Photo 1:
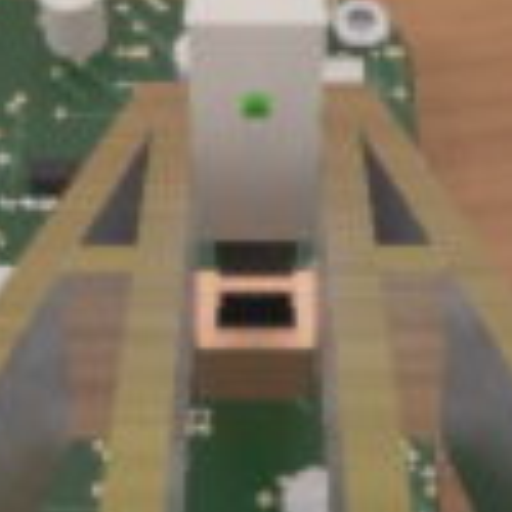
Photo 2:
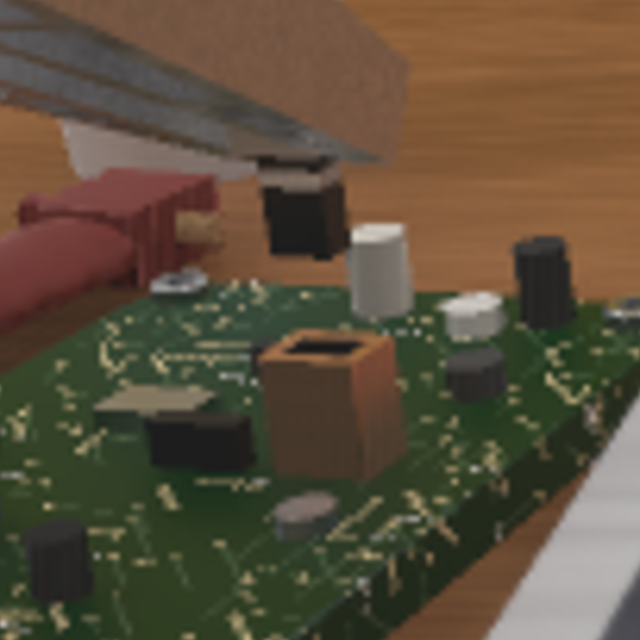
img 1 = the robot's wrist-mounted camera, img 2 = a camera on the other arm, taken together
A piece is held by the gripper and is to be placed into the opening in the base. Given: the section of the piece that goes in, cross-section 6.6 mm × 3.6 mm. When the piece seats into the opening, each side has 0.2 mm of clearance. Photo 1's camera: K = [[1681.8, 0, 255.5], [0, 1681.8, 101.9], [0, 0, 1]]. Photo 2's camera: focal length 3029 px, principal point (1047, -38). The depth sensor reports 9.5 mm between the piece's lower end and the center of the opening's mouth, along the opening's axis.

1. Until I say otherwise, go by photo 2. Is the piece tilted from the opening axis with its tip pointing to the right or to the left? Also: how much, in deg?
0°
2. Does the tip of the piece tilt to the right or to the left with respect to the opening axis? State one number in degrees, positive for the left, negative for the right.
0
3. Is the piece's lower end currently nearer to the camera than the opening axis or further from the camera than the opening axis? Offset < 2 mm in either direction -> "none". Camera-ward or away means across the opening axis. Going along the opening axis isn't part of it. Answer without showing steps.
none
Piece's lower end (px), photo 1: (256, 260)
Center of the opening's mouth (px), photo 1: (256, 309)
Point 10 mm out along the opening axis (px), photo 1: (256, 257)
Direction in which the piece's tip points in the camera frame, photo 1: [0.00, 0.54, 0.84]
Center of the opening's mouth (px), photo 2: (325, 346)
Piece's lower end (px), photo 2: (311, 252)
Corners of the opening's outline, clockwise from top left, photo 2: (282, 352), (305, 337), (368, 341), (345, 356)
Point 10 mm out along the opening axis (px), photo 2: (310, 247)
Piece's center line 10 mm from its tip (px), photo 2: (296, 152)
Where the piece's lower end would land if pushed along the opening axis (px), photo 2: (325, 346)
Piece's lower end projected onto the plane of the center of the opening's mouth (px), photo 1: (256, 309)
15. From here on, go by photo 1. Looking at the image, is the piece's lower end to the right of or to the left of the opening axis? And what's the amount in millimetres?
0.0 mm
